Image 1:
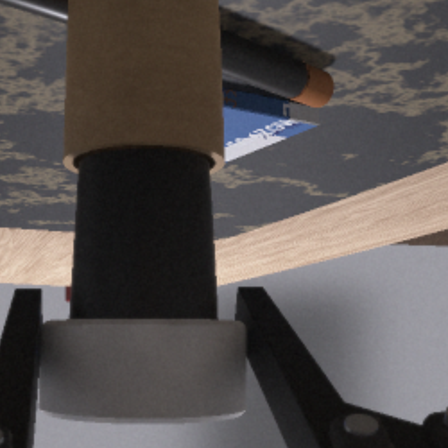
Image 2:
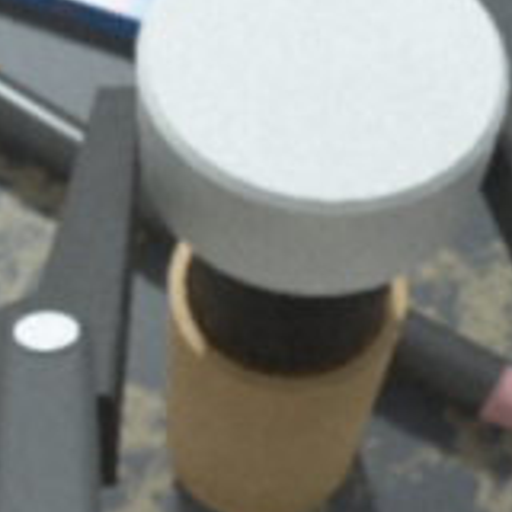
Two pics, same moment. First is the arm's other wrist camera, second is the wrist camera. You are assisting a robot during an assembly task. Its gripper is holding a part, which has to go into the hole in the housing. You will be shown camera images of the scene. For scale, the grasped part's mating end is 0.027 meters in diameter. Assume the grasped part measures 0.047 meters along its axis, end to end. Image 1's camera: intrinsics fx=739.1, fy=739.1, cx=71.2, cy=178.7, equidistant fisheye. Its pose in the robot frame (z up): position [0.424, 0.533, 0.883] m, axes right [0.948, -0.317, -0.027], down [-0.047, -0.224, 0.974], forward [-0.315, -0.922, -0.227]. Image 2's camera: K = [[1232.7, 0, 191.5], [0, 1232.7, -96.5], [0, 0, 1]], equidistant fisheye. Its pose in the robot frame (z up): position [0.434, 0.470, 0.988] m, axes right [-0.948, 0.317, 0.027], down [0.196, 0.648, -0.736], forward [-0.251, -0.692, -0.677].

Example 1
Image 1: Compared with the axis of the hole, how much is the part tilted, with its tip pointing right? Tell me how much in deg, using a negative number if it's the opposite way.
-0.5
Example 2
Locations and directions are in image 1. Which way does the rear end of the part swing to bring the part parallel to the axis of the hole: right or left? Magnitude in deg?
left, 0.5 degrees
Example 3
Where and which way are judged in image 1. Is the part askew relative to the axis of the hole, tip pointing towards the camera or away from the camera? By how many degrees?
0.0 degrees
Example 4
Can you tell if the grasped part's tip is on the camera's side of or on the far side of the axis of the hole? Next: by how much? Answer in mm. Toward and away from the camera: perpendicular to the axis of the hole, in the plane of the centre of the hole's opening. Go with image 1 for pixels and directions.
far side, 0.1 mm
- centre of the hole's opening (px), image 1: (144, 164)
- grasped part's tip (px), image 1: (144, 165)
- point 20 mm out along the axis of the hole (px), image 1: (143, 269)
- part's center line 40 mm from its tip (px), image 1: (143, 378)
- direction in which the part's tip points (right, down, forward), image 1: [0.02, -0.97, 0.23]
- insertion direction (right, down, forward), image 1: [0.03, -0.97, 0.23]
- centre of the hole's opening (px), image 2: (288, 285)
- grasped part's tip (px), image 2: (288, 283)
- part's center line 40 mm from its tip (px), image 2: (319, 92)
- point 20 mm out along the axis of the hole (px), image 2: (303, 200)
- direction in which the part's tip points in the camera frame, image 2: [-0.02, 0.74, 0.68]
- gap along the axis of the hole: 0.3 mm
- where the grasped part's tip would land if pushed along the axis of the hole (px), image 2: (288, 284)
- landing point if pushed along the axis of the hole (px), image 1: (144, 164)
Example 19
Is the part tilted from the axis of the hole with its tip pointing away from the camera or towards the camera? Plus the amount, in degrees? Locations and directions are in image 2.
away, 0.1 degrees
